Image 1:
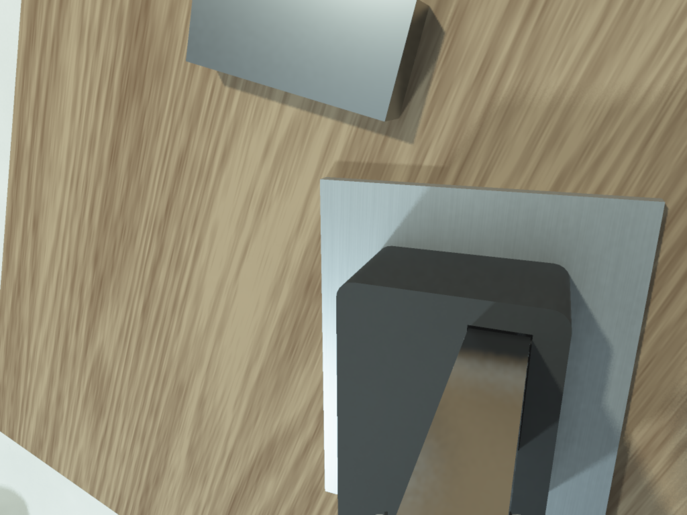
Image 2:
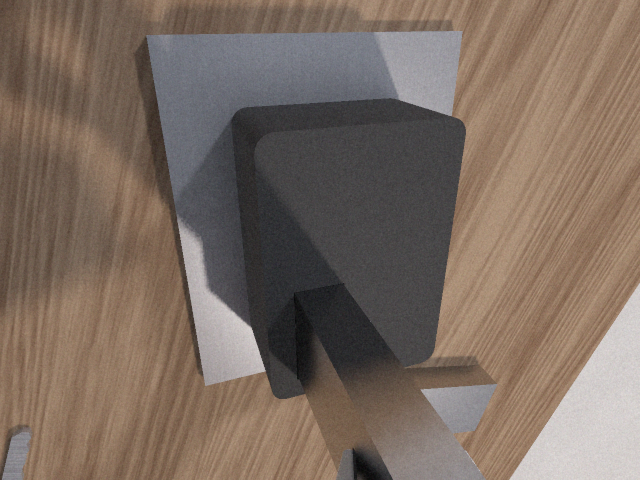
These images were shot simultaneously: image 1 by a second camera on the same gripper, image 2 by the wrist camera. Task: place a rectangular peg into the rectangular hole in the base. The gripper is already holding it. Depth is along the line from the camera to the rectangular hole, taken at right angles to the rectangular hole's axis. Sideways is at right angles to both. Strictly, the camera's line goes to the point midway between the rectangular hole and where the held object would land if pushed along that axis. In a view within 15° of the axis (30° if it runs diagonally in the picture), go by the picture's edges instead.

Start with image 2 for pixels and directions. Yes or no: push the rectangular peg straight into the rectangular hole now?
Yes. It's lined up and straight, so slide it straight in.
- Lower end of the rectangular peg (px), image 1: [493, 390]
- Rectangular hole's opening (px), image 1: [493, 388]
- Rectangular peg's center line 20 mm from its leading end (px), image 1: [484, 432]
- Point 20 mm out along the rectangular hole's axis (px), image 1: [484, 430]
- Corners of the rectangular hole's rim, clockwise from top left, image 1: [467, 324], [533, 334], [519, 450], [458, 436]
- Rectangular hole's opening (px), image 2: [319, 333]
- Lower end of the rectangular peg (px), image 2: [319, 332]
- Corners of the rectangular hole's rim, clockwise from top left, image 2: [293, 292], [344, 282], [342, 368], [297, 379]
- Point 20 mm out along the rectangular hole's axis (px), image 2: [341, 373]
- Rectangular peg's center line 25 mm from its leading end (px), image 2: [348, 384]
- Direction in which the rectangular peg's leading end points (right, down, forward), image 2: [-0.33, -0.42, 0.84]
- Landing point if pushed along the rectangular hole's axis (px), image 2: [319, 332]
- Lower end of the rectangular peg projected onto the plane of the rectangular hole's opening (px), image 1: [493, 390]

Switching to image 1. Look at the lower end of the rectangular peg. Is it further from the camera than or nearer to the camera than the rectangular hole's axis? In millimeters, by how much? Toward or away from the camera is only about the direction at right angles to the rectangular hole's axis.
0.4 mm further
